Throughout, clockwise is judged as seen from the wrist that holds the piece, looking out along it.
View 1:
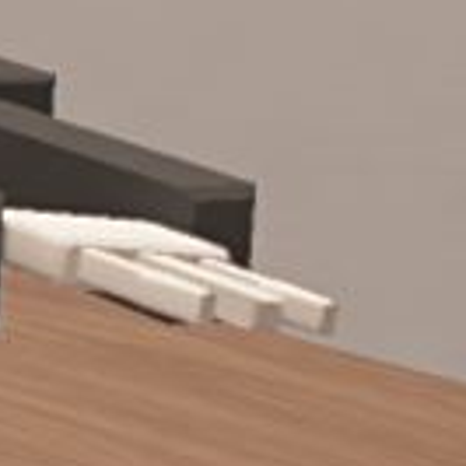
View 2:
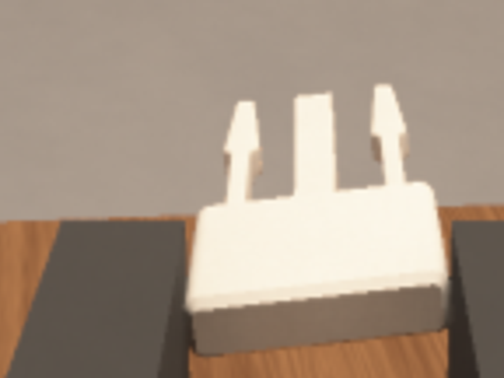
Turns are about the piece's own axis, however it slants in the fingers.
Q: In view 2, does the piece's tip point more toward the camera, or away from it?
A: Away
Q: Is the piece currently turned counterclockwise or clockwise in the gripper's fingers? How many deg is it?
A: 7 degrees counterclockwise
